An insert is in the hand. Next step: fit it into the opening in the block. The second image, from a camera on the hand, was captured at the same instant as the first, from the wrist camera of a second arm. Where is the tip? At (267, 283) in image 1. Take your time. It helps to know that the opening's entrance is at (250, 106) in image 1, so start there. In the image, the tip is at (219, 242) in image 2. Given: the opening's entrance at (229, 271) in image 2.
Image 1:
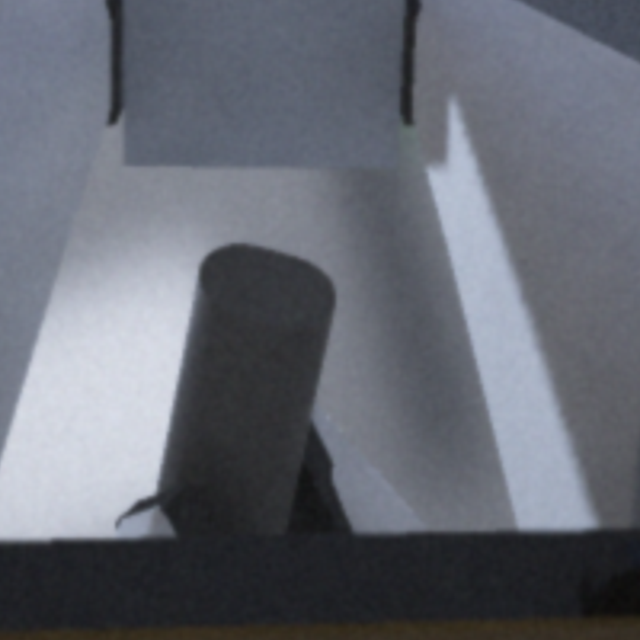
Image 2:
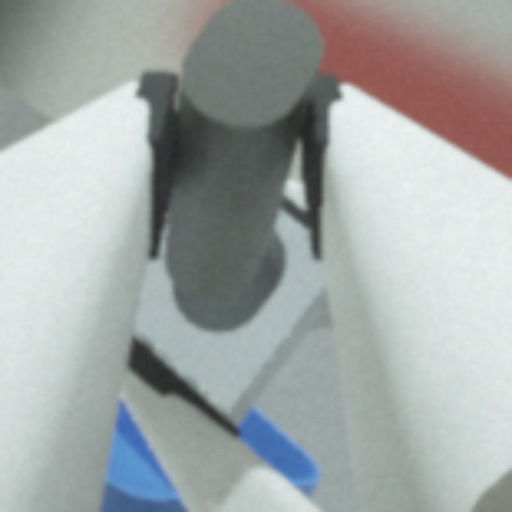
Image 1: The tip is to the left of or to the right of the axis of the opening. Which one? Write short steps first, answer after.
Tip at (267, 283), opening at (250, 106)
Gap along the axis ≈ 28.3 mm
Pushed straight in, it lands at (272, 106)
Its miss has a component of 21.8 px to the right
Scale that way ≈ 6.81 px/mm
Offset = 21.8 / 6.81 = 3.2 mm
Answer: Right

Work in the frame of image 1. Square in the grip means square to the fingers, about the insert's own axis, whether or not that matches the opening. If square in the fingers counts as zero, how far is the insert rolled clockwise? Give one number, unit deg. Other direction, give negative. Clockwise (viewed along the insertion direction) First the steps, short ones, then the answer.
Across its tip, its midline runs from (200, 264) to (335, 303)
Square in the fingers, that would run from (216, 246) to (323, 323)
So it's rolled about 27° clockwise
Answer: 27

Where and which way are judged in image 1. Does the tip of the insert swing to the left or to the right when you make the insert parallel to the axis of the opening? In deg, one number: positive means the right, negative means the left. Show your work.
Tip at (267, 283)
30 mm back along its center line: (232, 453)
If it were straight, that would be at (263, 461)
The difference has a component of 31.1 px to the left
At about 6.44 px/mm, that's 31.1 / 6.44 = 4.8 mm
Its back end leans asin(4.8 / 30) = 9° that way, so its tip points to the right
Answer: -9

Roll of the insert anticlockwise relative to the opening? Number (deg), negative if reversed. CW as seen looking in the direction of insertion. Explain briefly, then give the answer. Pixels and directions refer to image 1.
Across its tip, its midline runs from (200, 264) to (335, 303)
Matched to the opening, that would run from (198, 273) to (336, 293)
So it's rolled about 11° anticlockwise
Answer: 11

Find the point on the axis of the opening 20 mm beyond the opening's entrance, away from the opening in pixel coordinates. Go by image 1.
(247, 232)

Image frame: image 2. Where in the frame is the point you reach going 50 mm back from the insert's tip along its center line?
(249, 82)

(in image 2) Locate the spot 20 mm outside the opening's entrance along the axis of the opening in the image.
(230, 242)

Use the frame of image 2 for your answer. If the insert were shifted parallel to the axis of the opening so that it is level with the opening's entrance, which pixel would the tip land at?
(219, 284)
